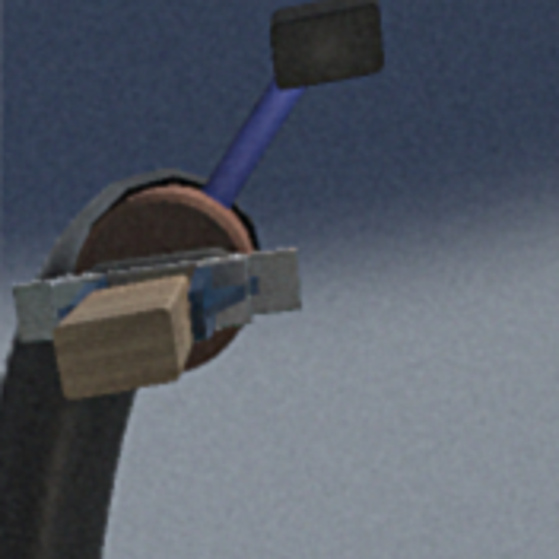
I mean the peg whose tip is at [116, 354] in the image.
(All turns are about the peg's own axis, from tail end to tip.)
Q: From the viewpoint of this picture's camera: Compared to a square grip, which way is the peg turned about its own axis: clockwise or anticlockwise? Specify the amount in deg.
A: 3° anticlockwise
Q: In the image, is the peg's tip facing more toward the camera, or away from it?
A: Toward
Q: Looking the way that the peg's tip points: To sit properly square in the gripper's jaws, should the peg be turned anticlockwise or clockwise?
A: Anticlockwise
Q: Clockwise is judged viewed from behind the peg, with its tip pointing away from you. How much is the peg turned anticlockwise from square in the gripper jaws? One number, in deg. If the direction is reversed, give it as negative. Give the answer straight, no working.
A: -3
